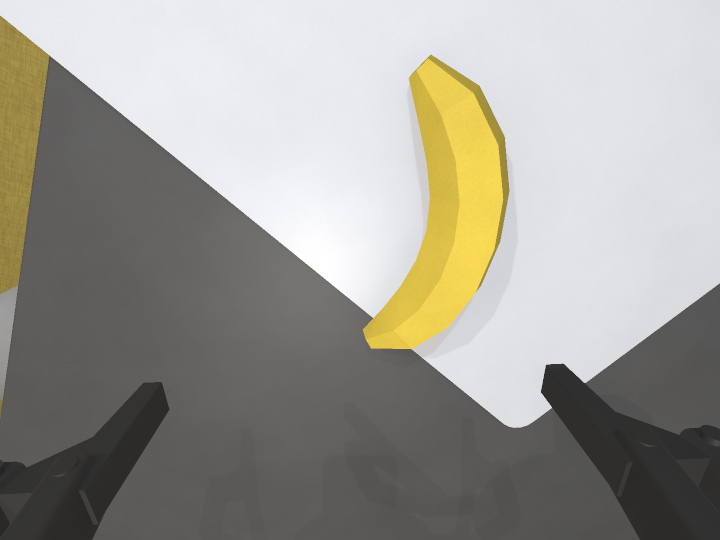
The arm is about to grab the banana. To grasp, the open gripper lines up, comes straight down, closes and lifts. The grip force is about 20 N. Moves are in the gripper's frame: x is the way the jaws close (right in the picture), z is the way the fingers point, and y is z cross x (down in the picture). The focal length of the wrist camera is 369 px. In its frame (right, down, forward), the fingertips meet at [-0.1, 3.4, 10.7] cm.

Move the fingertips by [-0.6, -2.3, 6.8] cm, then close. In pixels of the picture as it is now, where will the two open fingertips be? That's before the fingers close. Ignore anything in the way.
[212, 248] and [462, 238]

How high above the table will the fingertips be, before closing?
0.9 cm

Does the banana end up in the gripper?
No.

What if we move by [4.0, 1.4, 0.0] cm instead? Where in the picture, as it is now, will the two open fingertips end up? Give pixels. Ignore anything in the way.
[308, 426] and [663, 409]

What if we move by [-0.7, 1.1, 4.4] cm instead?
[204, 346] and [470, 334]

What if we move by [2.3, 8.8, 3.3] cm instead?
[290, 498] and [526, 486]
